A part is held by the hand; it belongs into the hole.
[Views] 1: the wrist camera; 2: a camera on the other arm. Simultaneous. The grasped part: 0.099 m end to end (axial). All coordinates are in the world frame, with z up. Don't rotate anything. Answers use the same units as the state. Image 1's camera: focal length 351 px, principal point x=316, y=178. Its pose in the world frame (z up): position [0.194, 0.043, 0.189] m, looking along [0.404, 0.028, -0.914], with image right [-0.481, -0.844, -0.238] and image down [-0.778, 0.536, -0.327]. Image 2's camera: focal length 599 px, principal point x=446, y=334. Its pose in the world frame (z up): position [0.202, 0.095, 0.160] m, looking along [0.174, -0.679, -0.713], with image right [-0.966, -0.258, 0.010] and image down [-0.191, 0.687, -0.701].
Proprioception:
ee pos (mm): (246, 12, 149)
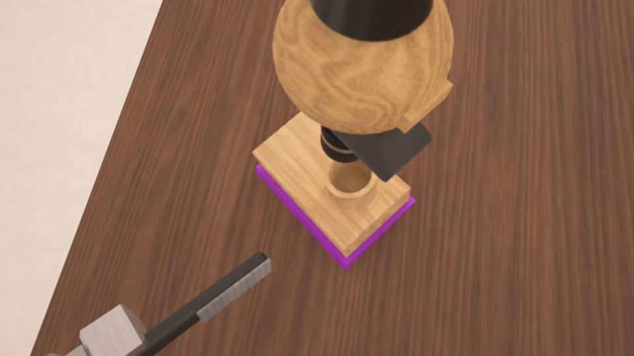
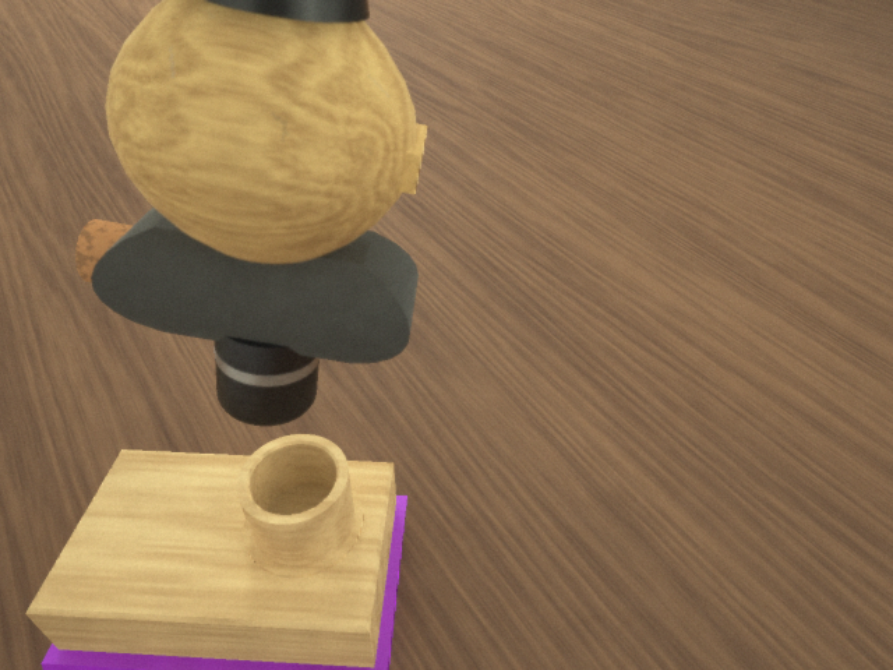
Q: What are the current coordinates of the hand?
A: (246, 12, 149)
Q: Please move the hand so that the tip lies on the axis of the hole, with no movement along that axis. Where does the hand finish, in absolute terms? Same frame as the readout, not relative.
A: (244, 13, 149)
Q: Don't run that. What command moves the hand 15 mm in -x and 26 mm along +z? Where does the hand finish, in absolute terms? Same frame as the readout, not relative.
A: (231, 12, 175)
